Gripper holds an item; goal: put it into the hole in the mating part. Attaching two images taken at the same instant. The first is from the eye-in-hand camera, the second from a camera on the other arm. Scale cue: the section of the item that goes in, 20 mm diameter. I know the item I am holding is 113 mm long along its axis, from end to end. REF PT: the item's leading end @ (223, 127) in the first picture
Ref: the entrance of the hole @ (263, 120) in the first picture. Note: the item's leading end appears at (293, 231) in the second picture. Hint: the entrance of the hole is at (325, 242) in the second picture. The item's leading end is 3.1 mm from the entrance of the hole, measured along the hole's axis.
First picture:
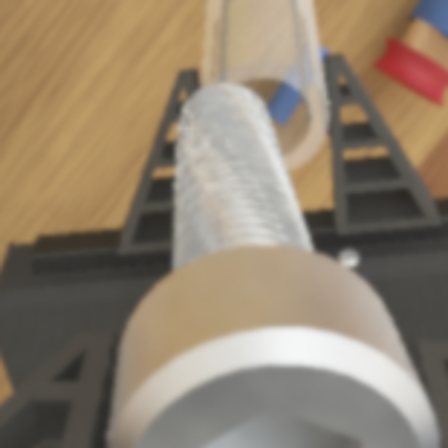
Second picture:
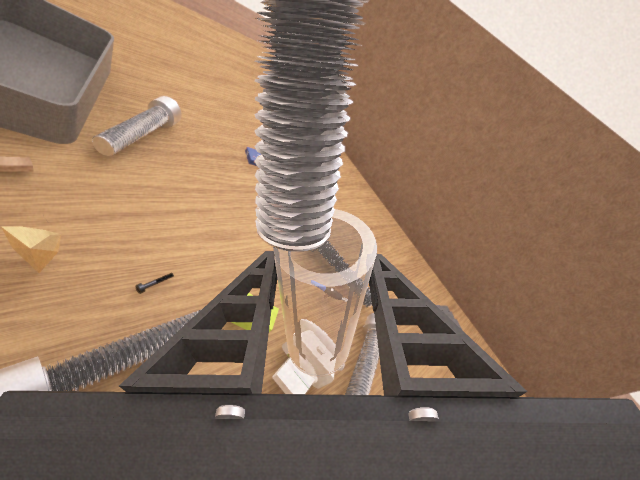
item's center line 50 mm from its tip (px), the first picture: (237, 218)
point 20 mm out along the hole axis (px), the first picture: (265, 173)
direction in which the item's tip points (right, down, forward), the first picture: [-0.07, -0.45, 0.89]
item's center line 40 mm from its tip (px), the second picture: (307, 52)
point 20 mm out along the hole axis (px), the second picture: (329, 182)
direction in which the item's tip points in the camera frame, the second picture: [-0.12, 0.82, 0.55]
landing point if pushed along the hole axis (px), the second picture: (294, 239)
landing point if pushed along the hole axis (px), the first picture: (224, 120)
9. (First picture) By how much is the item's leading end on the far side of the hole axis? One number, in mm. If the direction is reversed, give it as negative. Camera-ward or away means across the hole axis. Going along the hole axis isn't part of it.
-0.1
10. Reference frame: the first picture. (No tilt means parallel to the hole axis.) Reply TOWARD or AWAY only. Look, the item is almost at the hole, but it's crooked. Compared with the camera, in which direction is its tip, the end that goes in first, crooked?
AWAY
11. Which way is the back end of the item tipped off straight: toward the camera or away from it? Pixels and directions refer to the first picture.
The back end is tipped toward the camera.
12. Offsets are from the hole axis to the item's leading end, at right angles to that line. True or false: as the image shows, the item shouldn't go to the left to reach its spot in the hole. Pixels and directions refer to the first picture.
True
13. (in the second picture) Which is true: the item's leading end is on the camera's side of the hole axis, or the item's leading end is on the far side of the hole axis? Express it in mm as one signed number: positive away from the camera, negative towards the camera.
1.3
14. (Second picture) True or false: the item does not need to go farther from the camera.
True
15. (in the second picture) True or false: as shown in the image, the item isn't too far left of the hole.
False
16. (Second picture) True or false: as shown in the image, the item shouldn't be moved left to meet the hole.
True
